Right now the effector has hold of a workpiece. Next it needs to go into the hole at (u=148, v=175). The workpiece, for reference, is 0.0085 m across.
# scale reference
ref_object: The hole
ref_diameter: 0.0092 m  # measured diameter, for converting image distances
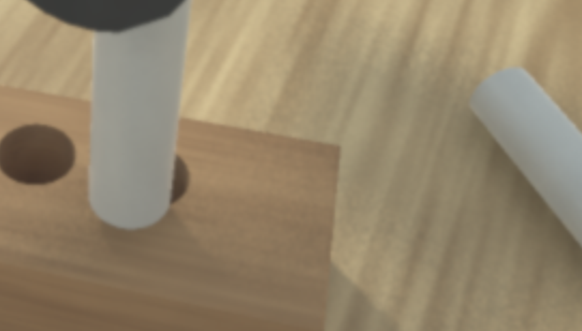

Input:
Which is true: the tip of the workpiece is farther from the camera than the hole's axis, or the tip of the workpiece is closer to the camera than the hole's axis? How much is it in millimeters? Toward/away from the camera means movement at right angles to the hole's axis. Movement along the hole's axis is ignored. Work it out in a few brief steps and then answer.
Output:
Tip at [129, 196], hole at [148, 175]
Gap along the axis ≈ 2.7 mm
Pushed straight in, it lands at [128, 211]
Its miss has a component of 37.9 px closer to the camera
Scale that way ≈ 7.17 px/mm
Offset = 37.9 / 7.17 = 5.3 mm
=> 5.3 mm closer

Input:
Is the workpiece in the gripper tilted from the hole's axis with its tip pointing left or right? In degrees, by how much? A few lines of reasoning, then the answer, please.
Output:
Tip at [129, 196]
20 mm back along its center line: [138, 60]
If it were straight, that would be at [138, 60]
The difference has a component of 0.0 px right
At about 10.88 px/mm, that's 0.0 / 10.88 = 0.0 mm
Its rear end leans asin(0.0 / 20) = 0° that way
=> 0 deg

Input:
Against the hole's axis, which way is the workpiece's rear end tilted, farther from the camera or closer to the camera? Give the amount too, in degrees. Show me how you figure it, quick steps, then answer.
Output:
If it were straight, the workpiece would be seen about 39° from end-on
It's seen about 39° from end-on
Its rear end leans 39 - 39 = 0°
=> 0 deg
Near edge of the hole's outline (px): [146, 208]
